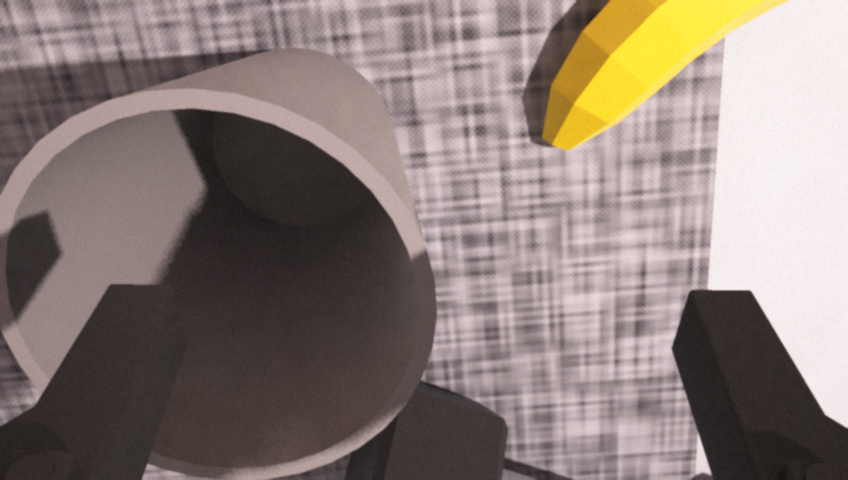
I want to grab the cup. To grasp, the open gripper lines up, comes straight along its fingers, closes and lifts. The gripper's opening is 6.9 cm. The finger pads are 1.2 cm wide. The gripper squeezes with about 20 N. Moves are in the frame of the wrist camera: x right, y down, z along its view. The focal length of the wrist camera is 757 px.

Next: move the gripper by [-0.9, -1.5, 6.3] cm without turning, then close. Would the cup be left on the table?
No.

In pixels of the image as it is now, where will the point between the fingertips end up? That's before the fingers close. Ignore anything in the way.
[387, 219]

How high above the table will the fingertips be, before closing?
7.9 cm

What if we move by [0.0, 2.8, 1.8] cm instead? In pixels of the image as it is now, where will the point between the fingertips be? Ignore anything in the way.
[428, 479]

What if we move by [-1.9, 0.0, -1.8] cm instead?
[267, 335]

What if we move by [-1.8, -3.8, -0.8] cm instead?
[291, 23]
